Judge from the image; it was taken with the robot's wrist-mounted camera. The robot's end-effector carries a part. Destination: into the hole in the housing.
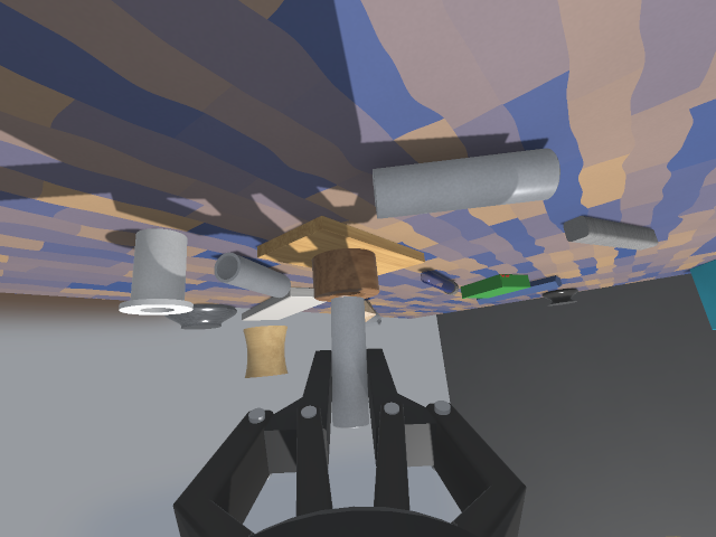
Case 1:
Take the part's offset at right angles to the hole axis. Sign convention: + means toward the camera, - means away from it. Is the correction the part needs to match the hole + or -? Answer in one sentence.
The correction is -.
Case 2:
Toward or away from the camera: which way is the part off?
Toward the camera
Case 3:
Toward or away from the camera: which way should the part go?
Away from the camera
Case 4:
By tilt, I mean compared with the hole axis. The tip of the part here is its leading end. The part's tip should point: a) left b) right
a
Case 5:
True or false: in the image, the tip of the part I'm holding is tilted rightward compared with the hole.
True
